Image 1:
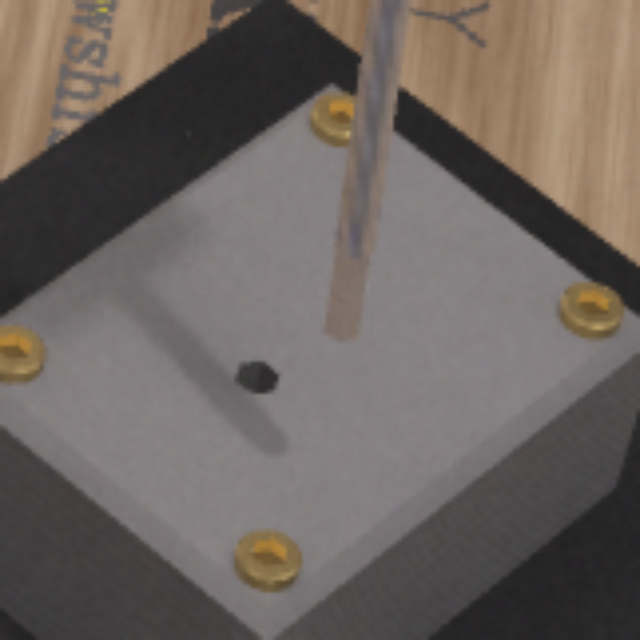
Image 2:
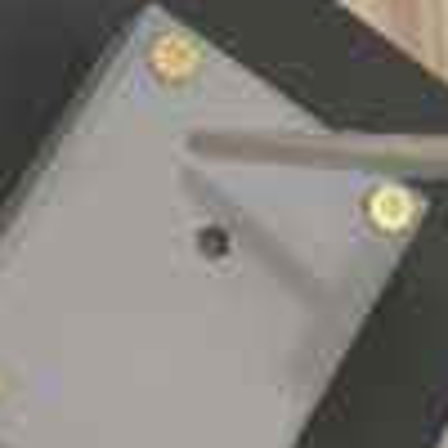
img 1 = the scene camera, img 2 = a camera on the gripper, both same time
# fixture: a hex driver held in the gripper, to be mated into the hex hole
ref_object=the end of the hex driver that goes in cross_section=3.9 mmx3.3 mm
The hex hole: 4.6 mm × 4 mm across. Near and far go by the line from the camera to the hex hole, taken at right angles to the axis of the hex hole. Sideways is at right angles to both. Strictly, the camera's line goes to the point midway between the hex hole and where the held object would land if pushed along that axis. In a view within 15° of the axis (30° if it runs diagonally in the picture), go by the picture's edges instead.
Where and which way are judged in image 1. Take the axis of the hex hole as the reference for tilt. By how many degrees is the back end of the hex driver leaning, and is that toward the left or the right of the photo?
5°, toward the left.

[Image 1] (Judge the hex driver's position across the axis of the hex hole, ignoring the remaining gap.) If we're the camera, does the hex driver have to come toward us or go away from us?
away from us

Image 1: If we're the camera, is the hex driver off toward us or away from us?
toward us

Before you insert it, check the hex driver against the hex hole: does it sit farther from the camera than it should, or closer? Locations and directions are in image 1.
Closer

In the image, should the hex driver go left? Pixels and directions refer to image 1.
Yes

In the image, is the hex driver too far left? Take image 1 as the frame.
No

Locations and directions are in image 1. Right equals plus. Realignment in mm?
-7.0 mm

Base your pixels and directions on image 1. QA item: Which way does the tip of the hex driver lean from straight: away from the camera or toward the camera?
The tip leans 11° toward the camera.

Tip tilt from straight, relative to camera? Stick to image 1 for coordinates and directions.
11° toward the camera.
